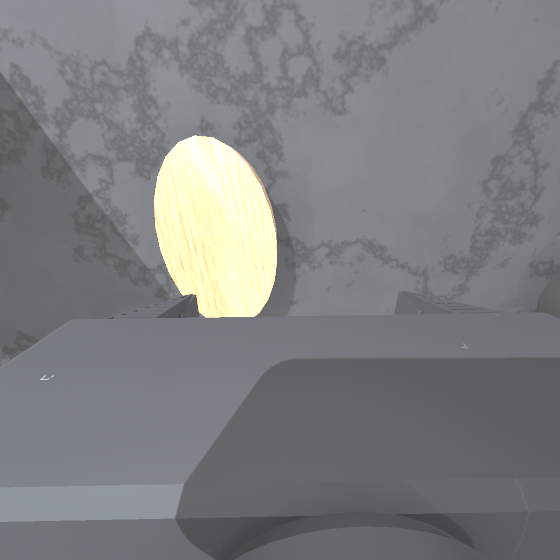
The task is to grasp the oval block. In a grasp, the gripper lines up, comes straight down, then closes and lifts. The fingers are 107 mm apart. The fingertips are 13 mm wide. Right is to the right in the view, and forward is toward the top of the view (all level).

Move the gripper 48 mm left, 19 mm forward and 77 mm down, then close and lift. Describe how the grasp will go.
It's held firmly, and lifts cleanly.
